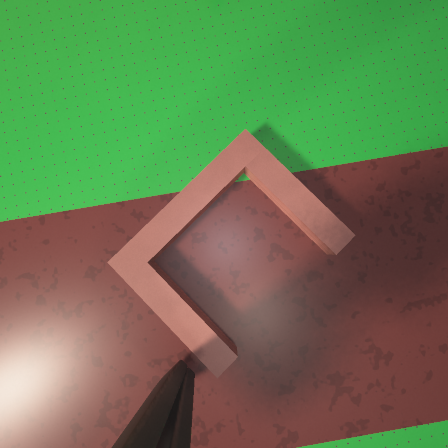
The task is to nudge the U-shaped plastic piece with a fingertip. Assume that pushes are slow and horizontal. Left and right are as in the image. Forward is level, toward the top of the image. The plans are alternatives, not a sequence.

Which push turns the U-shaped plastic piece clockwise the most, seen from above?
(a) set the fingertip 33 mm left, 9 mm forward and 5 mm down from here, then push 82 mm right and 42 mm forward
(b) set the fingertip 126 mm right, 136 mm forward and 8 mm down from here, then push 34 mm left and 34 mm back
(b)

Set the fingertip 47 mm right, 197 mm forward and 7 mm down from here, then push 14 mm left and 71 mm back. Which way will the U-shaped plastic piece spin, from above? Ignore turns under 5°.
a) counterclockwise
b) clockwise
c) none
b

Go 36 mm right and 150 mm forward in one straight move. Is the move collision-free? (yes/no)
no

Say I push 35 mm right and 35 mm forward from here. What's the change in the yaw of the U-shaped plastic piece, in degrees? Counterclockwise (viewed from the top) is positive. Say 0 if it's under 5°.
12

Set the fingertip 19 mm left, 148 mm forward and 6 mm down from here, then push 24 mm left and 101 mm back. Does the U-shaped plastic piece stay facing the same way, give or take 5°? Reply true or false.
false

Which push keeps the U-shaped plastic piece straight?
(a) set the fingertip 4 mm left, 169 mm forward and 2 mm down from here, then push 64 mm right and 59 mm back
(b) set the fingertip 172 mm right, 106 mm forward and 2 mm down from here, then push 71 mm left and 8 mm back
(b)
